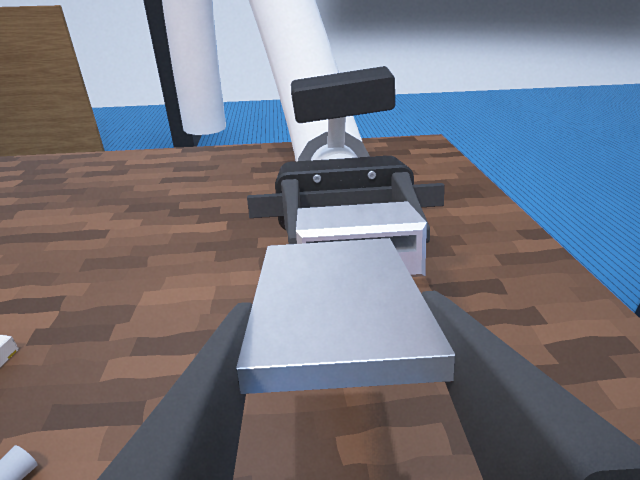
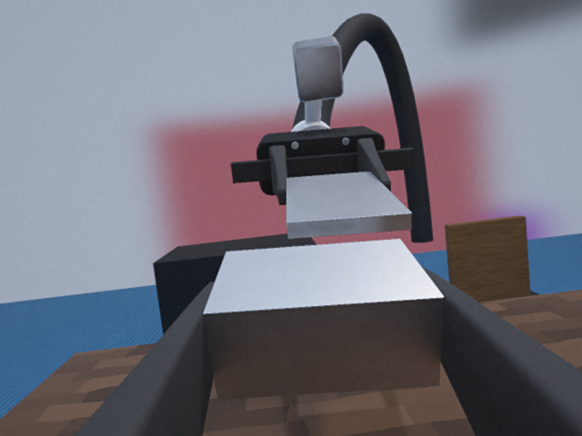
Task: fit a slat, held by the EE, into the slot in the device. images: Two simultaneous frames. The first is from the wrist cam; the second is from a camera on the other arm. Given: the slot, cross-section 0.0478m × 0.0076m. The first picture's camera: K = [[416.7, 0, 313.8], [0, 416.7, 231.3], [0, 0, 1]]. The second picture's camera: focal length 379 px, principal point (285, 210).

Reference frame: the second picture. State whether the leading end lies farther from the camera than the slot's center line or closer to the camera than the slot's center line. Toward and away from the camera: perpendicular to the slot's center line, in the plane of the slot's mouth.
Closer
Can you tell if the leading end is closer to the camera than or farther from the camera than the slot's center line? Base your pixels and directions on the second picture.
Closer
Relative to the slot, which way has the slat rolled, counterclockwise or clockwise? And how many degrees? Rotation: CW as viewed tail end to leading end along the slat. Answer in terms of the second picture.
0 degrees
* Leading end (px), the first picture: (329, 250)
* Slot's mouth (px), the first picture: (361, 246)
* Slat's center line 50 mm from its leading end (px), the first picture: (338, 315)
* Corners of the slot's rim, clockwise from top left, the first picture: (306, 241), (416, 234), (416, 251), (307, 258)
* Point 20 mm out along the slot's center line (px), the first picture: (367, 264)
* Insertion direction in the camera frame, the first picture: [-0.02, -0.32, 0.95]
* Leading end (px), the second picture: (349, 226)
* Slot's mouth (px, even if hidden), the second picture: (314, 265)
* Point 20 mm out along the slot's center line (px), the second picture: (311, 242)
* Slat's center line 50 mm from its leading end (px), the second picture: (333, 192)
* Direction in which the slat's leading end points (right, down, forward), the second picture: [0.00, 0.30, -0.95]
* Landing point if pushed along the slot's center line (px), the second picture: (357, 245)
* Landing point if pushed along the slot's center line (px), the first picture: (327, 235)
